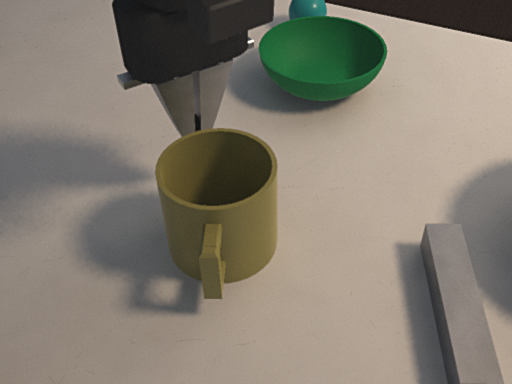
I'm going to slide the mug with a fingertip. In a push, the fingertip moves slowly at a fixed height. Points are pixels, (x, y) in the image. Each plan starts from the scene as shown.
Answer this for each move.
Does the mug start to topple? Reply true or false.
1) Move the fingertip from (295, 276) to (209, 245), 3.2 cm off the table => false
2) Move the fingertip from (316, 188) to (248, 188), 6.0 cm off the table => false
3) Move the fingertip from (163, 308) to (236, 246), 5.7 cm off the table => false
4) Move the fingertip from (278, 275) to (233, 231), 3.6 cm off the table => false
